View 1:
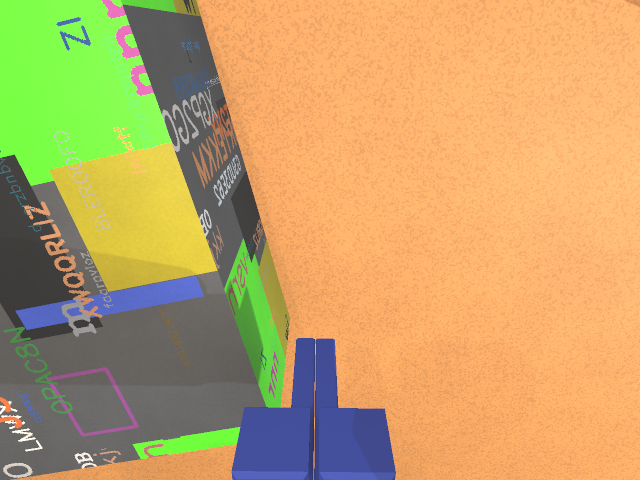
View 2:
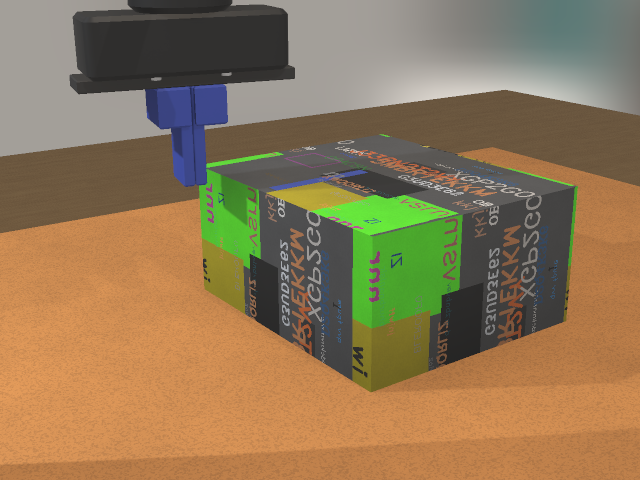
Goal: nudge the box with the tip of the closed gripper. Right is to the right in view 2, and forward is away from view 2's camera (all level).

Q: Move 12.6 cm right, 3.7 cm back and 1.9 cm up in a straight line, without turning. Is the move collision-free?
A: Yes
